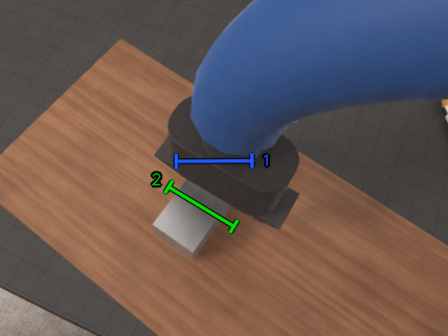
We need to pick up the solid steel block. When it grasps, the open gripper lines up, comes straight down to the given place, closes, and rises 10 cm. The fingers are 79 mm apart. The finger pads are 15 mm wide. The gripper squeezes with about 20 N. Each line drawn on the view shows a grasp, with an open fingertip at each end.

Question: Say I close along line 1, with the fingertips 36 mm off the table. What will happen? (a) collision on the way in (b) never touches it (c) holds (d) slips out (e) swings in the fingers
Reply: d
